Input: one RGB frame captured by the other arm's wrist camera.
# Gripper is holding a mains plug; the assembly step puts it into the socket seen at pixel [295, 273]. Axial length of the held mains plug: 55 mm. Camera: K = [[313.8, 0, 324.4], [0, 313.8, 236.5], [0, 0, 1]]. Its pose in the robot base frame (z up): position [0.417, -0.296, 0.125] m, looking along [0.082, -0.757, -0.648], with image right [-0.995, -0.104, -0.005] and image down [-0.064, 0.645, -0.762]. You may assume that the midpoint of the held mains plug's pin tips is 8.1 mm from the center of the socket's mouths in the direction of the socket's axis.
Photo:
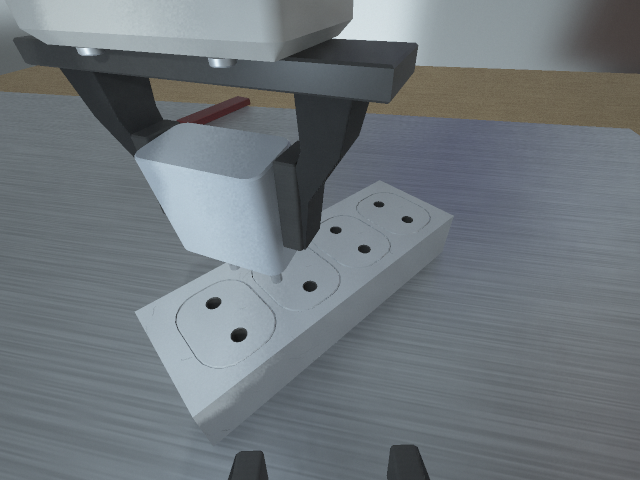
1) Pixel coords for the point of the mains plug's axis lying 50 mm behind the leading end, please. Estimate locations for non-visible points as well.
(217, 162)
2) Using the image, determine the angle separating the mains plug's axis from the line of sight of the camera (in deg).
41 degrees
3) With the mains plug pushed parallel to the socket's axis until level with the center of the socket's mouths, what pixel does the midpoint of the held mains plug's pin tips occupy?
(258, 286)
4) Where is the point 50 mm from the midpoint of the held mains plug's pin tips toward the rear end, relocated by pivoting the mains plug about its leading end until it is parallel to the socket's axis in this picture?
(230, 154)
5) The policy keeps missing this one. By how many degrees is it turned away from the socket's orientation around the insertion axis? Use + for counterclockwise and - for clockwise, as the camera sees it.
25°
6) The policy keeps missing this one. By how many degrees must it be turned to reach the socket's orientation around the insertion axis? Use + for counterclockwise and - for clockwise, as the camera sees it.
-25°
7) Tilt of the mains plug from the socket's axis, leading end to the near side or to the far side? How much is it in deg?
far side, 4 degrees
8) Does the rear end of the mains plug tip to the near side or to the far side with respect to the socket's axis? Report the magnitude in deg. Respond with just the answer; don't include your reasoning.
near side, 4 degrees
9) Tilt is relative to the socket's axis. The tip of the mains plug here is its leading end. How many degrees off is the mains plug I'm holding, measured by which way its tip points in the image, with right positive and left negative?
4°
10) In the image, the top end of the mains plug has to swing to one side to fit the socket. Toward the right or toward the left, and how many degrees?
Toward the right, 4°
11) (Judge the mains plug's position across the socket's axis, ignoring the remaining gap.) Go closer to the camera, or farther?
Farther.
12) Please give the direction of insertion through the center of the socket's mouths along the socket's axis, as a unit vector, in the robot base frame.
[0.00, 0.00, -1.00]
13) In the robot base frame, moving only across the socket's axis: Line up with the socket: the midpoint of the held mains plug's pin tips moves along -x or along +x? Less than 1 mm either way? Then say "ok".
-x
